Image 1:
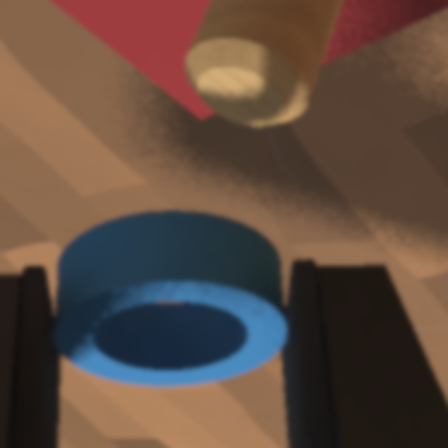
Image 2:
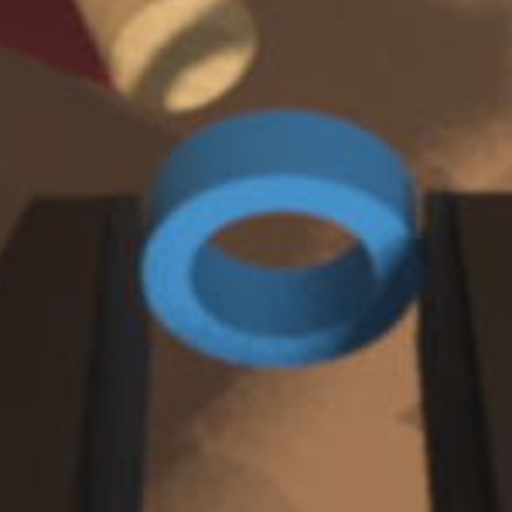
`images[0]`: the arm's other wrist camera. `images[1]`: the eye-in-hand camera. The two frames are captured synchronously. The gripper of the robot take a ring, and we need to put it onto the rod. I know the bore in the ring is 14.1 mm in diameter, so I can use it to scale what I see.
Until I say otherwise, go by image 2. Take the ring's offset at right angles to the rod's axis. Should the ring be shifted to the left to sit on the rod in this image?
Yes
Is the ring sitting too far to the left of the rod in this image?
No
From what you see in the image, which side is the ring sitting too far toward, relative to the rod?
The right
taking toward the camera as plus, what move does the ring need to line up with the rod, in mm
-1.0 mm
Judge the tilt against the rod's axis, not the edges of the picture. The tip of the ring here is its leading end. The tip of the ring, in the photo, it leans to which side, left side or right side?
right
